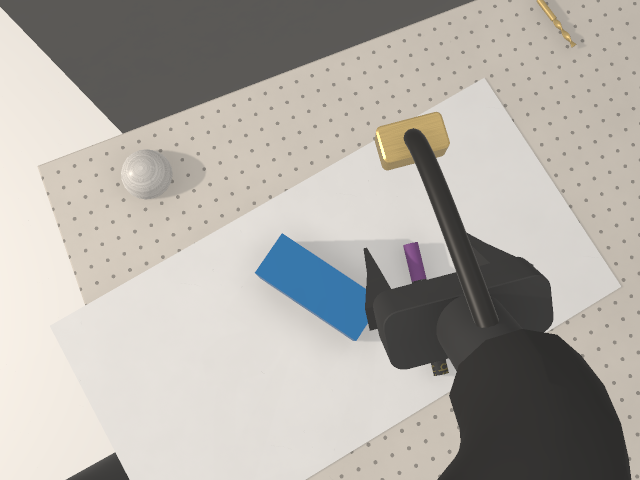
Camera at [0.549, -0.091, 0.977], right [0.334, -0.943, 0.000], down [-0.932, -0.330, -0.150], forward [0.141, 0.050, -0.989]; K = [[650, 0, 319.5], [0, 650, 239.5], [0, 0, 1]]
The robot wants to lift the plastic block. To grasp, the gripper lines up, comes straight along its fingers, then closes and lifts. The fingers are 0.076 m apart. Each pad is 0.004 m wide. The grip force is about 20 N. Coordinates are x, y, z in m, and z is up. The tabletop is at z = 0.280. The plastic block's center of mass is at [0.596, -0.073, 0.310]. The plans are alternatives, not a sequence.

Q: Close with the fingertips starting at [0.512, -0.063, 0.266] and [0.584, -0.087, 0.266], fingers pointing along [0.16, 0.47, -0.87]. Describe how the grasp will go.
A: A finger hits the plastic block on the way in.

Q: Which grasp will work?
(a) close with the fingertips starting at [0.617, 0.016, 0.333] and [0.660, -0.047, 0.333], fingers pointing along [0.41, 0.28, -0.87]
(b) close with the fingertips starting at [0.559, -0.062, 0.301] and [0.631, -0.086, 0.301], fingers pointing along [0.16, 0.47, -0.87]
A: (b)

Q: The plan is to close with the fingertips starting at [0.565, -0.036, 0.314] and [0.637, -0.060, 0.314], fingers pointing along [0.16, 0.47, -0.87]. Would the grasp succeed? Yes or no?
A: Yes

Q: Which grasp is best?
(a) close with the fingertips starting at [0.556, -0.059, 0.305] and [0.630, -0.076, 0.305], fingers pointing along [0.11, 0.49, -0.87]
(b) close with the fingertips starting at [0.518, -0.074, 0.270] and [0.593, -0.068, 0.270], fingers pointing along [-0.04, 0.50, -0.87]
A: (a)

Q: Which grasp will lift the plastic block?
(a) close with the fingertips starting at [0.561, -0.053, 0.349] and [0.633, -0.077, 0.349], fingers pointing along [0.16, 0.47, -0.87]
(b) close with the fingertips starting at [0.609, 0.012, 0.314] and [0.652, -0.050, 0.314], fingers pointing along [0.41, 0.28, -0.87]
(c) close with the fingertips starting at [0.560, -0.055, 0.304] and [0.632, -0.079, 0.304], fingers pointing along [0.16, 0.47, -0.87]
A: (c)

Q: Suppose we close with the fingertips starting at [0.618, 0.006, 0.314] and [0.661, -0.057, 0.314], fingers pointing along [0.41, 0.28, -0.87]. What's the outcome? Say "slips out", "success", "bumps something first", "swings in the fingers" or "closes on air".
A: slips out

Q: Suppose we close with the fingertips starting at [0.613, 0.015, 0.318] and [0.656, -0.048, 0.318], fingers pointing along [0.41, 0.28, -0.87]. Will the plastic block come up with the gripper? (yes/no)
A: no

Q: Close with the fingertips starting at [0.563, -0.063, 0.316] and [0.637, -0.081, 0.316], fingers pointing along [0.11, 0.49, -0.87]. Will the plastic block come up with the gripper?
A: Yes.

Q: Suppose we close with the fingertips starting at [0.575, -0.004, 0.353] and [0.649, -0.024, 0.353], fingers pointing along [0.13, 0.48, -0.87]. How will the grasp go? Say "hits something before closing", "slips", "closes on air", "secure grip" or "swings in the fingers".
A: closes on air
